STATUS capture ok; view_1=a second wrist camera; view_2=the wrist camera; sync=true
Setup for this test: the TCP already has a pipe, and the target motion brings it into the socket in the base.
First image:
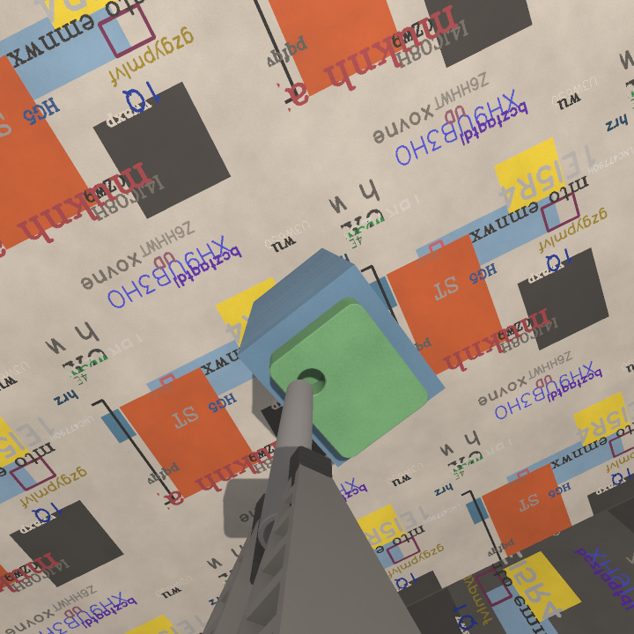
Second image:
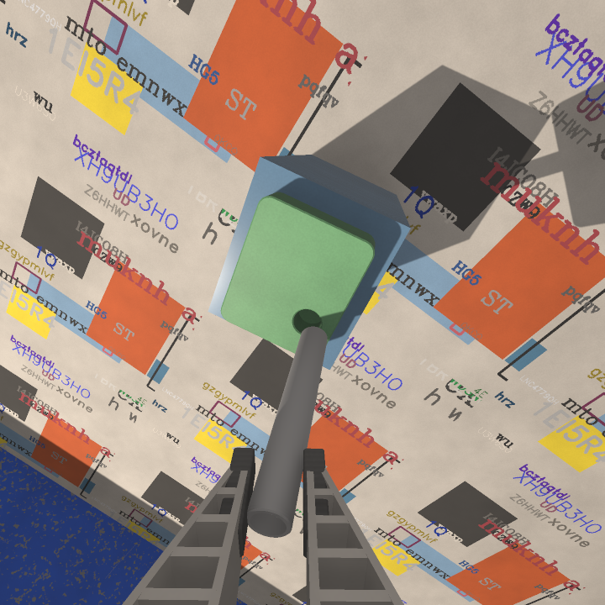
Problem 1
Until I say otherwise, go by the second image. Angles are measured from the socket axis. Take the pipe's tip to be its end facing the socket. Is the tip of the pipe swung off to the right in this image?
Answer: No.
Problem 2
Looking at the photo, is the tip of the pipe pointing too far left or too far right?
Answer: It's pointing too far left.
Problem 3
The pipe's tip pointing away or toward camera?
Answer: toward
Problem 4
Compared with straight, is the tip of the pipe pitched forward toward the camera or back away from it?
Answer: The tip is pitched forward toward the camera.
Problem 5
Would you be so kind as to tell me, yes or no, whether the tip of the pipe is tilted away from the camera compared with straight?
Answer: No
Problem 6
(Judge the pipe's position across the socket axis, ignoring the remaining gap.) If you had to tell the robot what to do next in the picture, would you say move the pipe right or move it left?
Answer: I'd say move it left.
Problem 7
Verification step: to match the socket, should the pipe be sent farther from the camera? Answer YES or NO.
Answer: NO
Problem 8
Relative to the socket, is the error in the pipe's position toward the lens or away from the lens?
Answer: Away from the lens
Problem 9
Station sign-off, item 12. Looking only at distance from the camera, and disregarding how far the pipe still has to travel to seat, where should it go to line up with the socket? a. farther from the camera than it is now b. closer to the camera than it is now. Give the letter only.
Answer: b
